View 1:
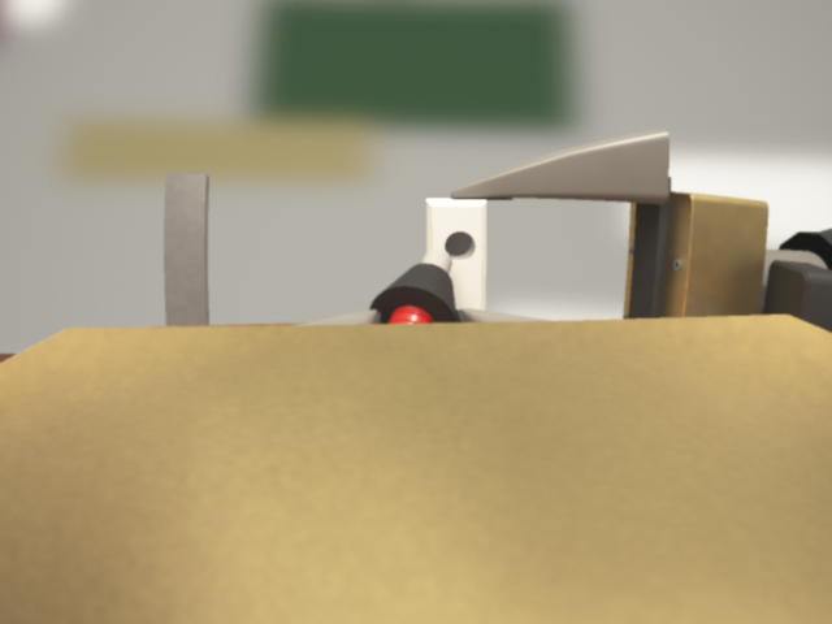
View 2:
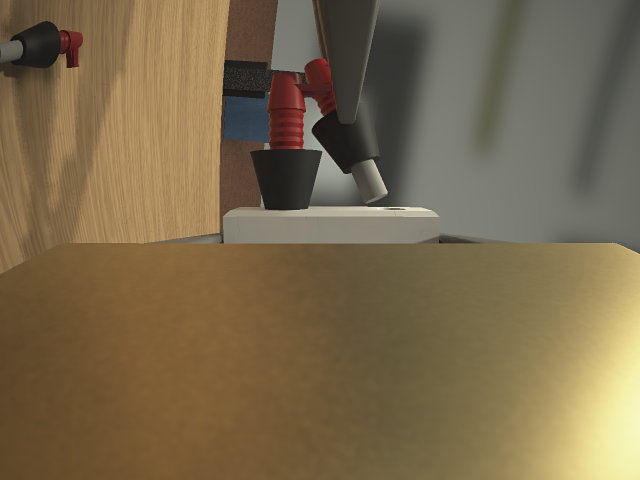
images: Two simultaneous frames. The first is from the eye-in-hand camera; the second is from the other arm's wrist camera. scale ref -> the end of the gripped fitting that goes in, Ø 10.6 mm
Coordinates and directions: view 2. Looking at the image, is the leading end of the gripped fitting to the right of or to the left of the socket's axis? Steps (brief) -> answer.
Tip at [376, 198], socket at [391, 208]
Gap along the axis ≈ 3.5 mm
Pushed straight in, it lands at [376, 207]
Its miss has a component of 14.9 px left
Scale that way ≈ 2.49 px/mm
Offset = 14.9 / 2.49 = 6.0 mm
Answer: left
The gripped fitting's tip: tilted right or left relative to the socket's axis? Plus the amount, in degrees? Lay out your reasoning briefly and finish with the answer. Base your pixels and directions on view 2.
Tip at [376, 198]
50 mm back along its center line: [329, 95]
If it were straight, that would be at [376, 79]
The difference has a component of 48.1 px left
At about 2.35 px/mm, that's 48.1 / 2.35 = 20.5 mm
Its back end leans asin(20.5 / 50) = 24° that way, so its tip points right
Answer: 24° right
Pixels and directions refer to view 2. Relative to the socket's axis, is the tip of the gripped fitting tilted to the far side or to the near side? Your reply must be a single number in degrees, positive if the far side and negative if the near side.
-10
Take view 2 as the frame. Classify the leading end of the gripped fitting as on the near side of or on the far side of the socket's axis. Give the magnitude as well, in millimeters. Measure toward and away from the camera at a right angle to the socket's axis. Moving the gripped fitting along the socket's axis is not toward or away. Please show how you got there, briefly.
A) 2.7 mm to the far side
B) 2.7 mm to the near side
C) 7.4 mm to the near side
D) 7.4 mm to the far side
Tip at [376, 198], socket at [391, 208]
Gap along the axis ≈ 3.5 mm
Pushed straight in, it lands at [376, 207]
Its miss has a component of 1.4 px to the far side
Scale that way ≈ 0.19 px/mm
Offset = 1.4 / 0.19 = 7.4 mm
Answer: D
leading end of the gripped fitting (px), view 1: [438, 260]
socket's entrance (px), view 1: [460, 246]
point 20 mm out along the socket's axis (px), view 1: [464, 254]
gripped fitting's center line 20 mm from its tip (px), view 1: [425, 292]
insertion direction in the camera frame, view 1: [0.02, -0.26, 0.96]
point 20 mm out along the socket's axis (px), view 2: [391, 157]
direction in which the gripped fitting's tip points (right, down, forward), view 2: [0.38, 0.92, -0.07]
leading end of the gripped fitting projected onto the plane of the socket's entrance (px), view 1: [437, 259]
